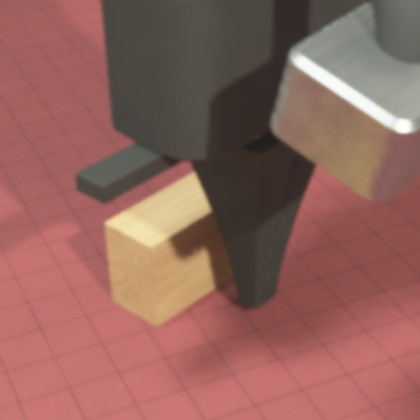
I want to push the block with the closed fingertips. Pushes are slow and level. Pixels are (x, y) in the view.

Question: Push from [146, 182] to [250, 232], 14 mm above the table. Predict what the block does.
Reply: It slides, and turns clockwise by about 50° (seen from above).
